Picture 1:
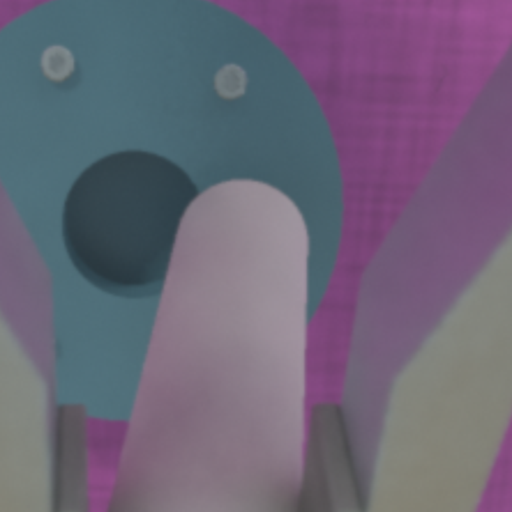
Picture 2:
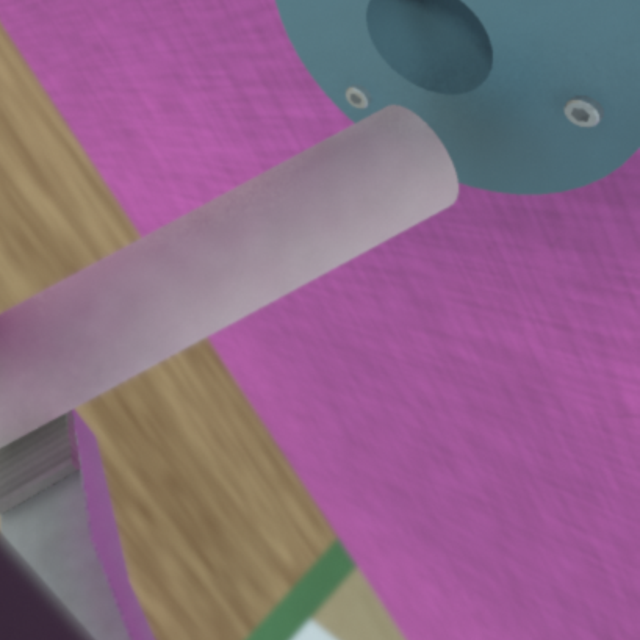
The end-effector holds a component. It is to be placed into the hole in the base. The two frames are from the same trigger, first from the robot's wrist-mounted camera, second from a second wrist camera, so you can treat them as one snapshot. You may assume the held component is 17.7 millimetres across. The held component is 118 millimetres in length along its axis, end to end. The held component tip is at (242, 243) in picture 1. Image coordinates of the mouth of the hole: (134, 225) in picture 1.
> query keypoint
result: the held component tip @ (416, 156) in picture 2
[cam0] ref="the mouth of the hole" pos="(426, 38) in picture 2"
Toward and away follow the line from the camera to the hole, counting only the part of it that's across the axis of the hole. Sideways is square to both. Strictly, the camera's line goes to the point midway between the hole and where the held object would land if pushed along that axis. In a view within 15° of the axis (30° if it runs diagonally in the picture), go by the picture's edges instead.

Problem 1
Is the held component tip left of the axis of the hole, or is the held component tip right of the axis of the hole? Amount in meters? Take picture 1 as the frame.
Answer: 0.0144 m right

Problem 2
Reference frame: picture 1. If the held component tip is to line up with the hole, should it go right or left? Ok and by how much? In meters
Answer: 0.0144 m left

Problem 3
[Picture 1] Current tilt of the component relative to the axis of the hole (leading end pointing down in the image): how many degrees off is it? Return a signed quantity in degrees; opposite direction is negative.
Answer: -15

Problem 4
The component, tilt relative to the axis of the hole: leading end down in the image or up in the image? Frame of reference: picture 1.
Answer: up

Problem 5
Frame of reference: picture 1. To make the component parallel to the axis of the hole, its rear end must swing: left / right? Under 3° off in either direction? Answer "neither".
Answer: right

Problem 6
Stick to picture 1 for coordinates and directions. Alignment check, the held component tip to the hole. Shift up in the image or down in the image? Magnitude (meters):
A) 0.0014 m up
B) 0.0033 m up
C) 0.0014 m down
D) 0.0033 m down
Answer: A

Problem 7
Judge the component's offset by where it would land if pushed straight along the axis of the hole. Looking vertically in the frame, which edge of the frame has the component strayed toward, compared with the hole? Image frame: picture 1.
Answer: The bottom edge
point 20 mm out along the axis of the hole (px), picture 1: (135, 242)
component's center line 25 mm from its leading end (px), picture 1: (231, 324)
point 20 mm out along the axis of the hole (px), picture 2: (339, 119)
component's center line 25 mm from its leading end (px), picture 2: (274, 232)
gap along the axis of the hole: 0.0101 m
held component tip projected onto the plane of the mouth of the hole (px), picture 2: (457, 116)
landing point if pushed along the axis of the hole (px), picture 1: (235, 235)
